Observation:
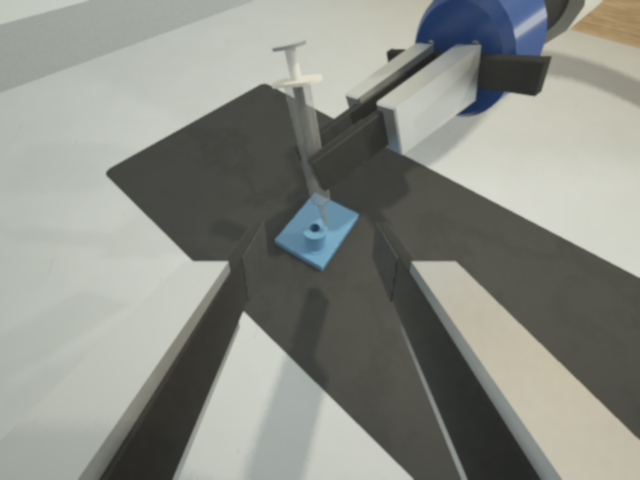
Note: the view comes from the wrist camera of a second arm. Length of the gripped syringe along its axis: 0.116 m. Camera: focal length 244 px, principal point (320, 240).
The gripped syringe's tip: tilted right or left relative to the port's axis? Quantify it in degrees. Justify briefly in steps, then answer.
Tip at (325, 225)
50 mm back along its center line: (314, 168)
If it were straight, that would be at (328, 180)
The difference has a component of 14.3 px left
At about 1.55 px/mm, that's 14.3 / 1.55 = 9.2 mm
Its upper end leans asin(9.2 / 50) = 11° that way, so its tip points right
So: right, 11°

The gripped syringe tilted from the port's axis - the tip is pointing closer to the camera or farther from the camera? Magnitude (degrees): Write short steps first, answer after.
Tip at (325, 225)
50 mm back along its center line: (314, 168)
If it were straight, that would be at (328, 180)
The difference has a component of 15.4 px farther from the camera
At about 1.14 px/mm, that's 15.4 / 1.14 = 13.5 mm
Its upper end leans asin(13.5 / 50) = 16° that way, so its tip points closer to the camera
So: closer, 16°

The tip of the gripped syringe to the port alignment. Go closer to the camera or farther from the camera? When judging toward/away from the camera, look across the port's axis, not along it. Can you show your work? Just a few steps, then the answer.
Tip at (325, 225), port at (314, 227)
Gap along the axis ≈ 7.4 mm
Pushed straight in, it lands at (325, 229)
Its miss has a component of 1.8 px closer to the camera
Scale that way ≈ 1.01 px/mm
Offset = 1.8 / 1.01 = 1.8 mm
So: farther

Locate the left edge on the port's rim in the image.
(309, 227)

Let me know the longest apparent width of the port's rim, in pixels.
11 px

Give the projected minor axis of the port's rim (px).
9 px

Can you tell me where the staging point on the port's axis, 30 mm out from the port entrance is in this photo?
(314, 205)

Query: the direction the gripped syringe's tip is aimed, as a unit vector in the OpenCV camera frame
[0.17, 0.71, 0.68]

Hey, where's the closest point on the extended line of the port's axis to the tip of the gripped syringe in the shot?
(314, 222)

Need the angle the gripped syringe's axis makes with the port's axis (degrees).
19°
